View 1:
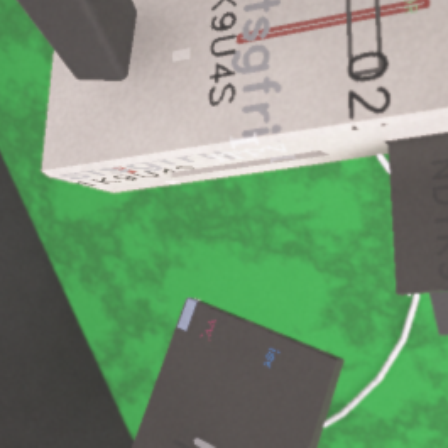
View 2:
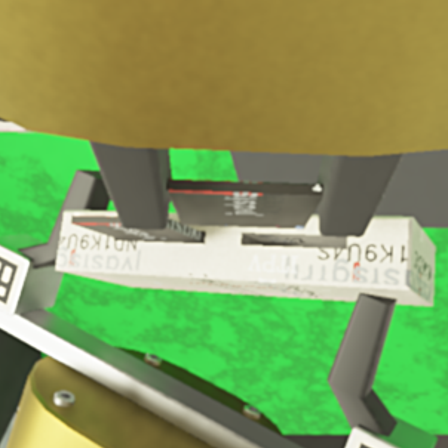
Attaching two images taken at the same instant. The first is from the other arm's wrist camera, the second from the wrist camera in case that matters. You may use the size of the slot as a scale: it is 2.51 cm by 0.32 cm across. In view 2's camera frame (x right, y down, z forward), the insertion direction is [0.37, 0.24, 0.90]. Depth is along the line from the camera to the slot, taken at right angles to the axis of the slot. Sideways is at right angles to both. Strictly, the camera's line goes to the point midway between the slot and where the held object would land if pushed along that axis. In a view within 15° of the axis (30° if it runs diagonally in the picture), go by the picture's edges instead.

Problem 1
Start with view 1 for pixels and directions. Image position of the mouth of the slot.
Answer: (242, 164)

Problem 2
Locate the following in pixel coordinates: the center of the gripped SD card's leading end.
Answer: (262, 326)

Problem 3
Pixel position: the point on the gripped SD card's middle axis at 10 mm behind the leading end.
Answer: (235, 406)

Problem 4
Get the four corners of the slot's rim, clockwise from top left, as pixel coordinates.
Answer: (158, 174), (320, 150), (330, 155), (171, 177)

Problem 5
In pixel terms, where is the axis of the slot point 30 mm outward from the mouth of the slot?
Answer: (240, 399)

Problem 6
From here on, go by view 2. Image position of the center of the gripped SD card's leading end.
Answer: (243, 222)

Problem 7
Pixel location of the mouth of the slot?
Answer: (292, 240)

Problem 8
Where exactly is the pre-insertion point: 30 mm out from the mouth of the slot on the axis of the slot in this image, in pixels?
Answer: (242, 212)

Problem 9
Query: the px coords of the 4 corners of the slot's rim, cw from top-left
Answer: (241, 232), (348, 235), (347, 249), (239, 245)

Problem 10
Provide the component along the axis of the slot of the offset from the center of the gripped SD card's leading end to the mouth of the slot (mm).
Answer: 21.6

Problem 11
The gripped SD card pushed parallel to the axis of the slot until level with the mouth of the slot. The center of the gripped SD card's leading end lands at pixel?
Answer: (278, 241)

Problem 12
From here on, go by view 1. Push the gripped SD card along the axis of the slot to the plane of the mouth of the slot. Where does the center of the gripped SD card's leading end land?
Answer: (262, 161)

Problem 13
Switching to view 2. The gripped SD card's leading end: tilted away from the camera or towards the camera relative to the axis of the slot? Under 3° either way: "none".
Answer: Away

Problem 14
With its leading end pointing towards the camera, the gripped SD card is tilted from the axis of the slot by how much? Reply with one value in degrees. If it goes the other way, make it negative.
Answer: -20

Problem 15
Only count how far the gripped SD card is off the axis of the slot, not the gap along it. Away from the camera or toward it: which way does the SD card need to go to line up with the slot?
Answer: toward

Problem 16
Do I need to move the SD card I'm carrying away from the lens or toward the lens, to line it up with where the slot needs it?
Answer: I need to move it toward the lens.

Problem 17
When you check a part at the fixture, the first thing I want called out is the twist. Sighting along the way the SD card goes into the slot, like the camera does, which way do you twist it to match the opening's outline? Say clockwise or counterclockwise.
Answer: clockwise

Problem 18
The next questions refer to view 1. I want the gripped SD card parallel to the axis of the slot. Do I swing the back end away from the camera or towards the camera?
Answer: Towards

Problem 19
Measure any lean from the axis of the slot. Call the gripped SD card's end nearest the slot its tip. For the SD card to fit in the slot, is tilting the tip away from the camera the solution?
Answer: Yes
